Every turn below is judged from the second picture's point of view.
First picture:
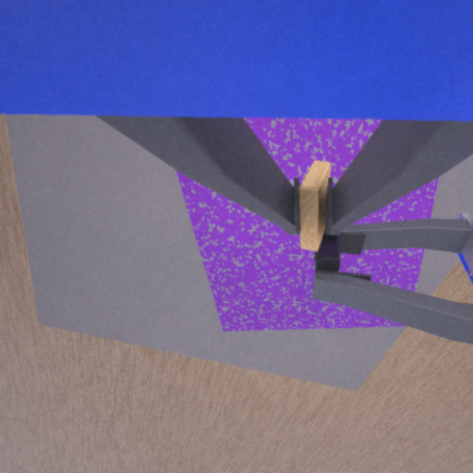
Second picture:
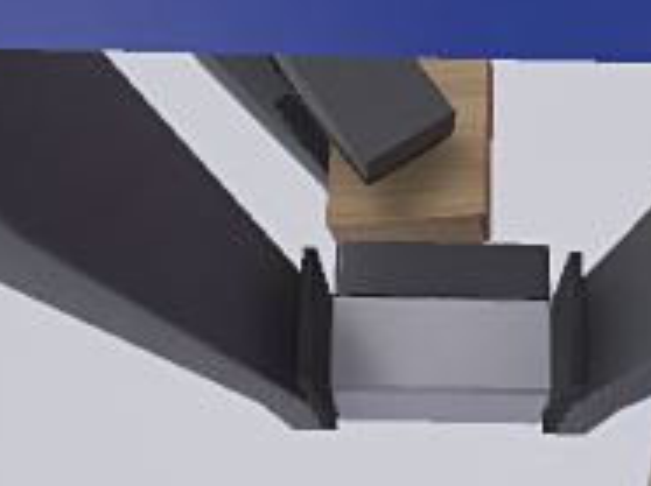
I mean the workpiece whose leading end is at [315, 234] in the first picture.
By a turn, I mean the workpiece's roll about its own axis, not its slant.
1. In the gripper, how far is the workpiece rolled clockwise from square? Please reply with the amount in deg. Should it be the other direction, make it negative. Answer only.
-14
